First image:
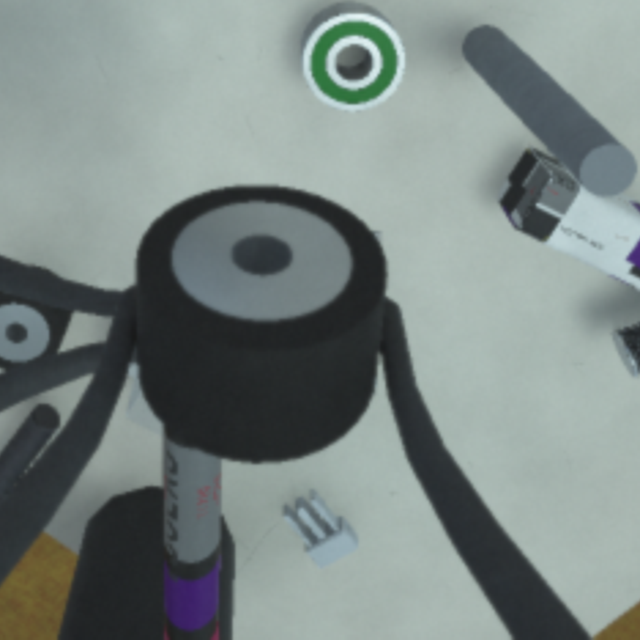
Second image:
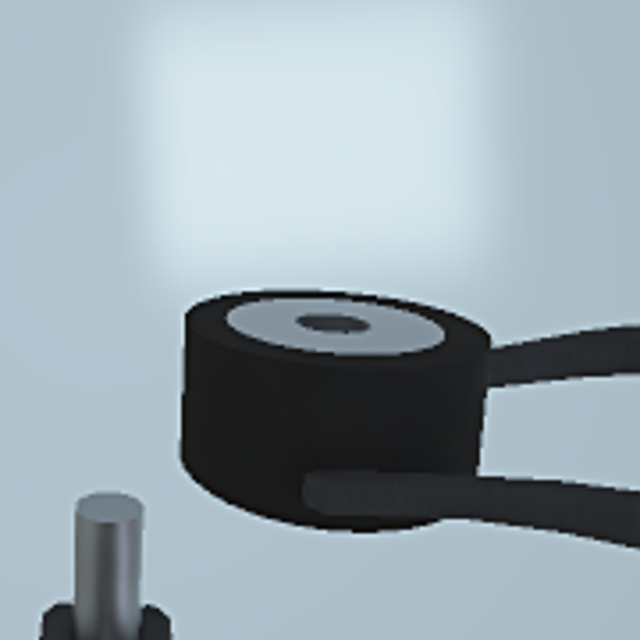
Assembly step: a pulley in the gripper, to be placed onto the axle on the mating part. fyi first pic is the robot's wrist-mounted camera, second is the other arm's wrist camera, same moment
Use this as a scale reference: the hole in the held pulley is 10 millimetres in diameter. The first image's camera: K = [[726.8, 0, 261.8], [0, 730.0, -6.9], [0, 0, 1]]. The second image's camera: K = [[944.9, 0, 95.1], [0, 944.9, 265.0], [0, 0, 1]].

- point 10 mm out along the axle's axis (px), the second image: (111, 431)
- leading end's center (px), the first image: (257, 358)
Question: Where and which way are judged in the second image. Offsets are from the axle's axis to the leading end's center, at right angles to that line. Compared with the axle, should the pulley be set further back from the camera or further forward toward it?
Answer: Further forward
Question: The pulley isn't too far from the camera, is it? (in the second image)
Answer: Yes, it is.
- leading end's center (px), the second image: (322, 467)
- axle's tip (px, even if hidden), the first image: (194, 243)
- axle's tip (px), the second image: (109, 507)
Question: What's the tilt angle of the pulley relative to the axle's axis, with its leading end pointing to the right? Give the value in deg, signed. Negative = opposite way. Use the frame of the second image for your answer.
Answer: 0
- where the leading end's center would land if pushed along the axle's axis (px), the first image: (257, 359)
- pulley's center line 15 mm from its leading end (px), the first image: (260, 284)
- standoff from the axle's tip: 0.2 mm
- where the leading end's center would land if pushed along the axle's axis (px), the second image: (322, 468)
